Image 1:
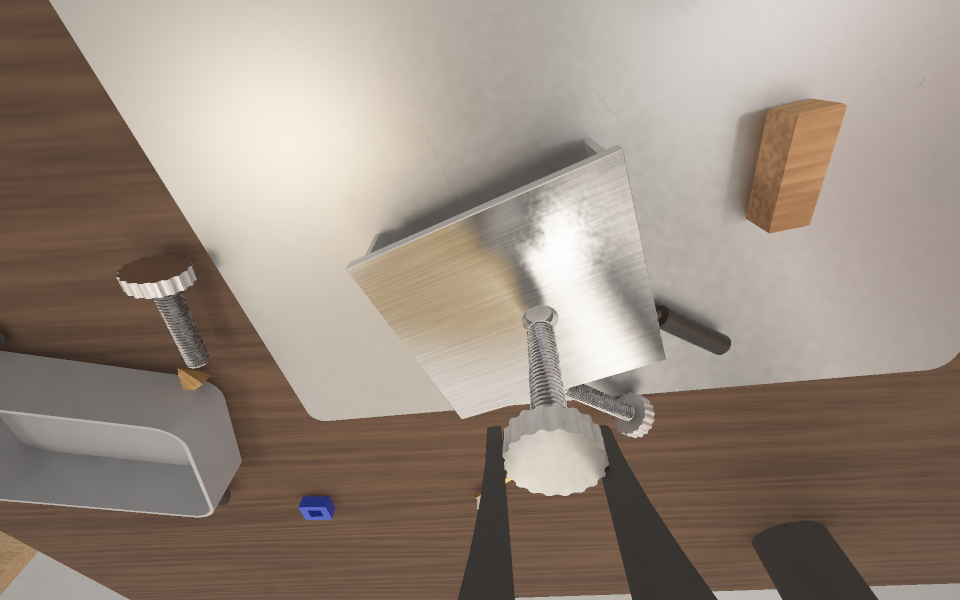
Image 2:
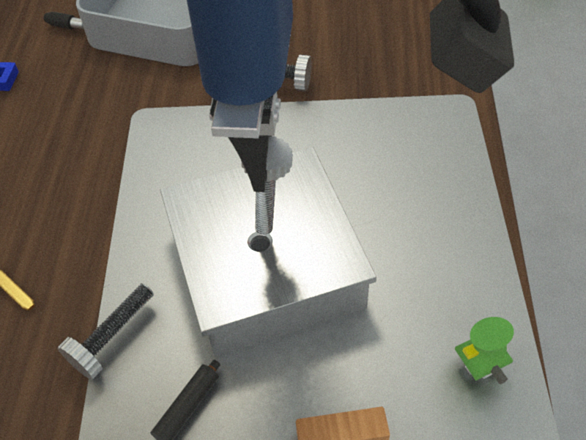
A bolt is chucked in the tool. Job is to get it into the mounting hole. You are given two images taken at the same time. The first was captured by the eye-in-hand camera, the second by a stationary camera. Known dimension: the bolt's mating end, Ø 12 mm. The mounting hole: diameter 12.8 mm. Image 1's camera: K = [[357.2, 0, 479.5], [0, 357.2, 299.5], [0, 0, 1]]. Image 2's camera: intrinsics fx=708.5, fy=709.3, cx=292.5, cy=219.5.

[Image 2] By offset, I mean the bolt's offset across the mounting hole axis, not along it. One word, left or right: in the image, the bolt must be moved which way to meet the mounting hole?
left
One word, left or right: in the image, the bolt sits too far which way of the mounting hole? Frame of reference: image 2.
right
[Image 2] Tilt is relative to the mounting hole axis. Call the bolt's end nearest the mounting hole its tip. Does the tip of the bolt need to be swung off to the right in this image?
Yes.
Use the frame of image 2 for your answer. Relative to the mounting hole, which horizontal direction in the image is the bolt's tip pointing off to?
Left
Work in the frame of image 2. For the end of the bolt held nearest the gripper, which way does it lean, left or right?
right
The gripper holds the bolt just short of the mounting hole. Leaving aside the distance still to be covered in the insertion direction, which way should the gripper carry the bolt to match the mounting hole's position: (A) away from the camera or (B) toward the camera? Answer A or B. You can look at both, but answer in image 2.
B
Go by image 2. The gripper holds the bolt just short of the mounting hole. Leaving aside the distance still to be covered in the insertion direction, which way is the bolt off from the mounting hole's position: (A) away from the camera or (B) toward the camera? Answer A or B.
A
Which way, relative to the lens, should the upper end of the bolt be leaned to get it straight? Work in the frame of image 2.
Toward the lens
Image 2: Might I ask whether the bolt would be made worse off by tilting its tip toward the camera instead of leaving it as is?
Yes
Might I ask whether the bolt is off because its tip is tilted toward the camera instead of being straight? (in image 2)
Yes
